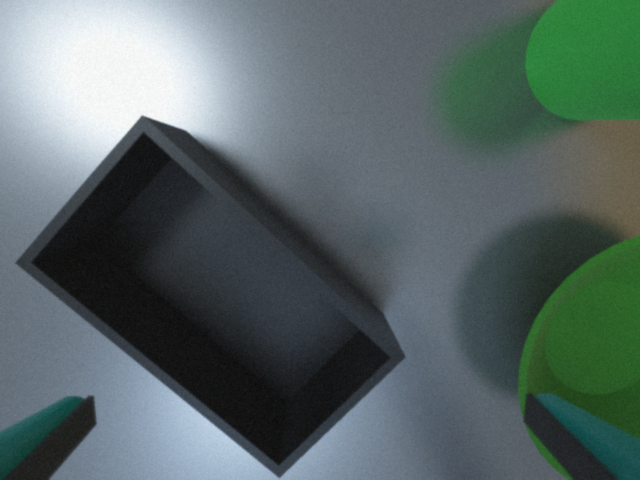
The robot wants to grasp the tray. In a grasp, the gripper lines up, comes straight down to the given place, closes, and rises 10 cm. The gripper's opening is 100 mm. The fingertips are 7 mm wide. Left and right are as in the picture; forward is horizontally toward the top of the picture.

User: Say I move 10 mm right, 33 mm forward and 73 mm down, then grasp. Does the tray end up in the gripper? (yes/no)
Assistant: yes

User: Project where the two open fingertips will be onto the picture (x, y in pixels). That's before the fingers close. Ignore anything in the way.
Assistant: (212, 227) and (459, 227)

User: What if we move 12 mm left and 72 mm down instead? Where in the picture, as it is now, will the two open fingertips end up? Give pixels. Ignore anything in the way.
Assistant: (162, 306) and (403, 306)

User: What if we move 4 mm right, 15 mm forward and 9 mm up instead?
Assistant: (85, 369) and (575, 367)
